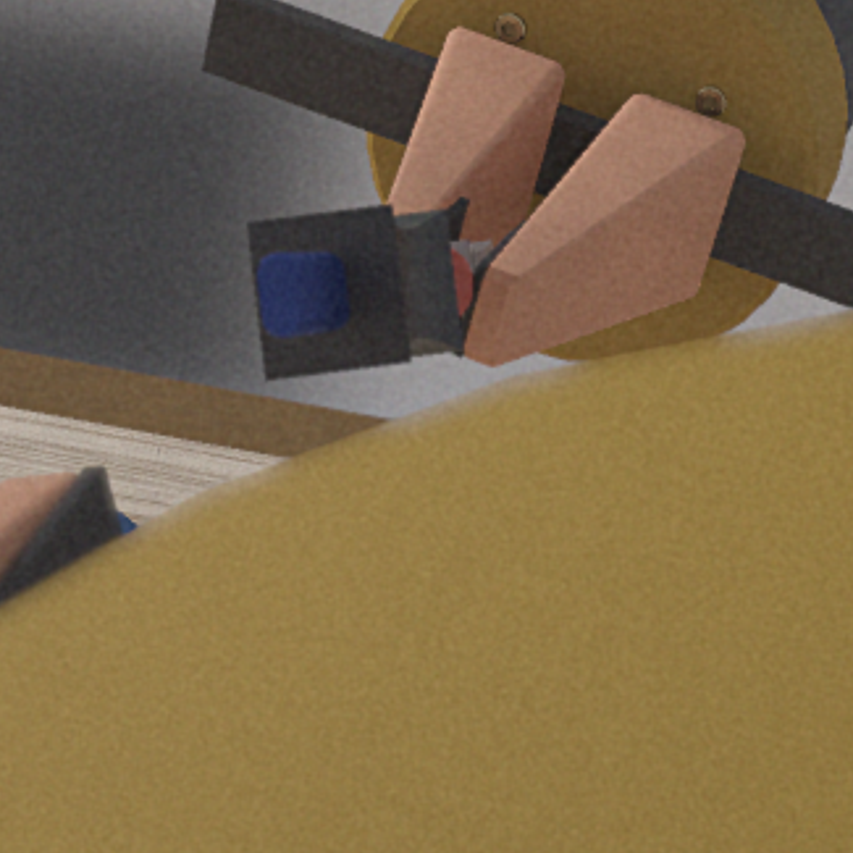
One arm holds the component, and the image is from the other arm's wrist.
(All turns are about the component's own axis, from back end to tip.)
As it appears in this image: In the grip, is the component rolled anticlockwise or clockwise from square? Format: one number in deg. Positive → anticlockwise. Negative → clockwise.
27

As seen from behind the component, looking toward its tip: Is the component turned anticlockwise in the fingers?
No
